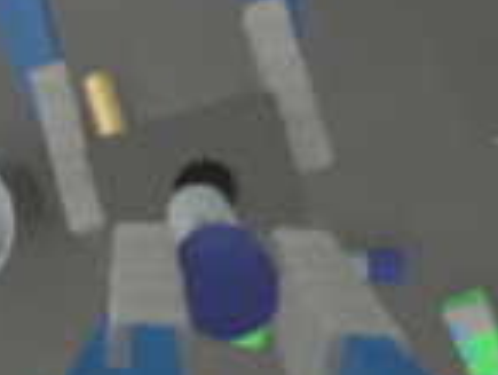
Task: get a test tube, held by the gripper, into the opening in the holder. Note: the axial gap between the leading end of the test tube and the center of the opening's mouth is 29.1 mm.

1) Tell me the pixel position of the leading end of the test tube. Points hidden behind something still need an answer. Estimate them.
[197, 213]
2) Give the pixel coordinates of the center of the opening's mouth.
[206, 191]
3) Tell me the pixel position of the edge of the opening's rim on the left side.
[173, 190]
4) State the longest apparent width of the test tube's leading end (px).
55 px
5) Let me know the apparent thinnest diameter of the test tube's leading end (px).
53 px
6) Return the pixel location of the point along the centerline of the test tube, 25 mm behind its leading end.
[210, 245]
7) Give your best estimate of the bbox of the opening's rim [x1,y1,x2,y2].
[173, 159, 238, 222]
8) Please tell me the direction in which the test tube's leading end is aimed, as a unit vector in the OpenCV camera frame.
[0.05, -0.19, 0.98]
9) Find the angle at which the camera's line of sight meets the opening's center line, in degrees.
6°
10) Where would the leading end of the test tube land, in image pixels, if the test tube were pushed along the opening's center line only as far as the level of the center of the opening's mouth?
[194, 197]
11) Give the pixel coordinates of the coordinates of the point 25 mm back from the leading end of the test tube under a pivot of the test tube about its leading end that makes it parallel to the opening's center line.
[201, 232]
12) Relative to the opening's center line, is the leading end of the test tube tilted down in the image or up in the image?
Up
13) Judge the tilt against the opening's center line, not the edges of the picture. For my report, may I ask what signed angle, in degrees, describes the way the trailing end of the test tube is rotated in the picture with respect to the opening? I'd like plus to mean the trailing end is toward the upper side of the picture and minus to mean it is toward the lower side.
-6°
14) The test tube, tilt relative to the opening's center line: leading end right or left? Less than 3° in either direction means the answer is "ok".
Left
